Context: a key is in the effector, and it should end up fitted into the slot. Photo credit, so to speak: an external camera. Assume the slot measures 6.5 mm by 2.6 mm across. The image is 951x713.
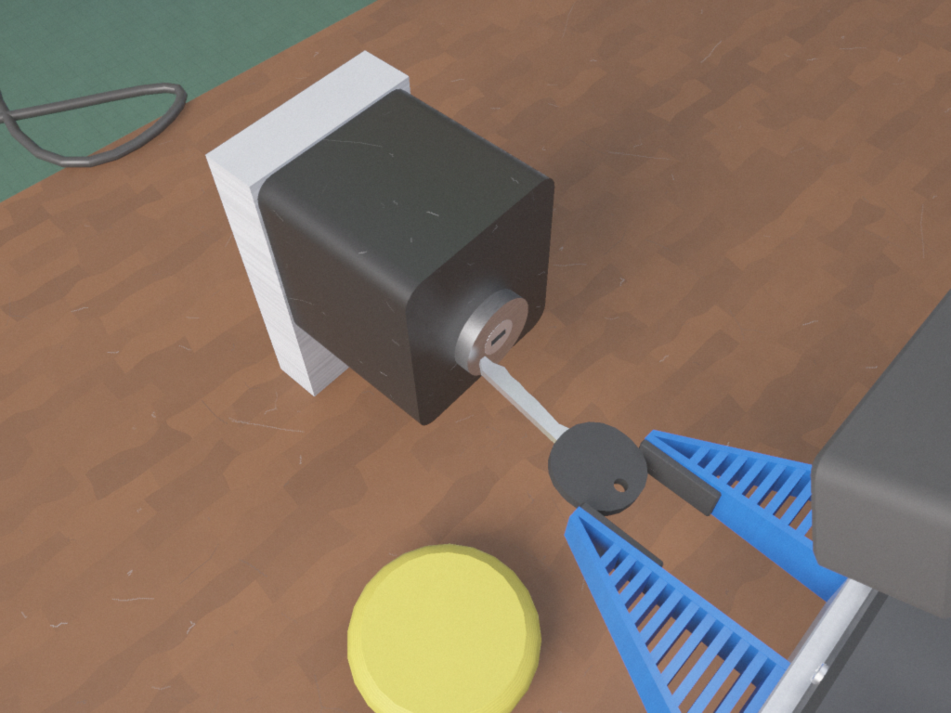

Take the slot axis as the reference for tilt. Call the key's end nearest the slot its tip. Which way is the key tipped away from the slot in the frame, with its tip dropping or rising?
rising

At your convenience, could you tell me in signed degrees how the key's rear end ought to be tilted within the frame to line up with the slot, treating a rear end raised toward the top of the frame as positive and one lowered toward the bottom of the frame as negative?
+6°

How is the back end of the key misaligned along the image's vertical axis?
Tilted down

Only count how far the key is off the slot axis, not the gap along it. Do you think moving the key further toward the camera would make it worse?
Yes

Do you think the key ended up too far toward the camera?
Yes

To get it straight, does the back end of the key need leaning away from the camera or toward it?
Toward the camera

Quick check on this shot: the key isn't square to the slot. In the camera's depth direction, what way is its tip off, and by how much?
Toward the camera, 4°

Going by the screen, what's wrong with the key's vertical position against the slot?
It's low

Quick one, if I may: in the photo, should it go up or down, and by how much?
Up, 8 mm
